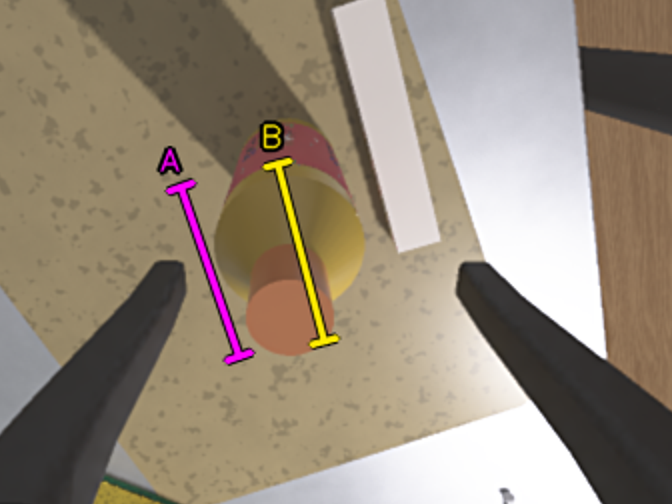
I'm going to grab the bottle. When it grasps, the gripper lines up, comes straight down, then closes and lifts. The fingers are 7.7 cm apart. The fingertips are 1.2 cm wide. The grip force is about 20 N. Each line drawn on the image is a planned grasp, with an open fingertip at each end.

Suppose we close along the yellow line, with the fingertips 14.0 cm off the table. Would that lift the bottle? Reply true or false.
true
